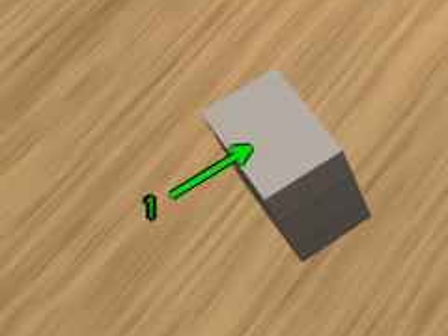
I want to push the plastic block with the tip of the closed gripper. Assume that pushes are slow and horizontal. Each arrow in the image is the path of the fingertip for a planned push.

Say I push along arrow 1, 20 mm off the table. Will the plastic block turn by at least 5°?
Yes
